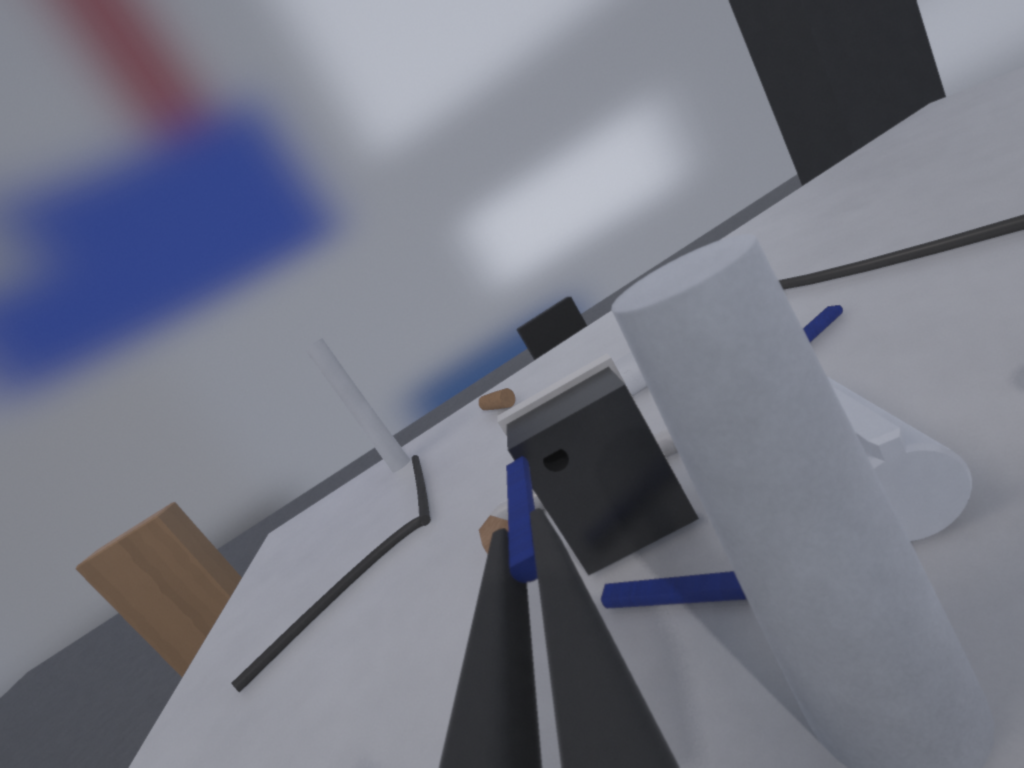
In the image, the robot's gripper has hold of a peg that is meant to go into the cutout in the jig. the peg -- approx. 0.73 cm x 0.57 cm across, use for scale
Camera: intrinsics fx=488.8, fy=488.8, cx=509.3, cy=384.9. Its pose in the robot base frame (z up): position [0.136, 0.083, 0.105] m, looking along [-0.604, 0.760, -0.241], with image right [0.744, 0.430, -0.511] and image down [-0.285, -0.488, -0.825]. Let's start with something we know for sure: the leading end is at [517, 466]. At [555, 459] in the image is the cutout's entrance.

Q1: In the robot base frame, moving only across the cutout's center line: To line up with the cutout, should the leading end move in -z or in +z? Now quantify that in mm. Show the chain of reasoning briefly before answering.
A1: Move right ≈ 12.4 mm, along [0.80, 0.49, -0.35]
Move away from the camera ≈ 0.2 mm, along [-0.30, -0.18, -0.94]
z: 12.4 × -0.35 + 0.2 × -0.94 = -4.5 mm
=> -z, 4.5 mm

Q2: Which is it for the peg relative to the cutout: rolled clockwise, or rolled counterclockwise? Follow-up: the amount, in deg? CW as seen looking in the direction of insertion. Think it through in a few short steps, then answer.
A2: Across its leading end, its midline runs from [507, 471] to [527, 460]
Matched to the cutout, that would run from [507, 471] to [527, 460]
So it's rolled about 0°
=> 0 deg

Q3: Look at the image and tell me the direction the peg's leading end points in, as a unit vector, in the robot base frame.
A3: [-0.52, 0.85, 0.00]

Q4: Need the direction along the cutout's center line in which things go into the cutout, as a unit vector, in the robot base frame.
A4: [-0.52, 0.85, 0.00]

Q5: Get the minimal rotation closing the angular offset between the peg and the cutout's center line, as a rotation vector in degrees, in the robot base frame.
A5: [0, 0, 0]
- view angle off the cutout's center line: 25 deg
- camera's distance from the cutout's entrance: 15.8 cm
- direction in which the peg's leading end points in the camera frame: [-0.02, -0.27, 0.96]
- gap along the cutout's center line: 0.2 mm
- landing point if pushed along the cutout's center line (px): [517, 465]
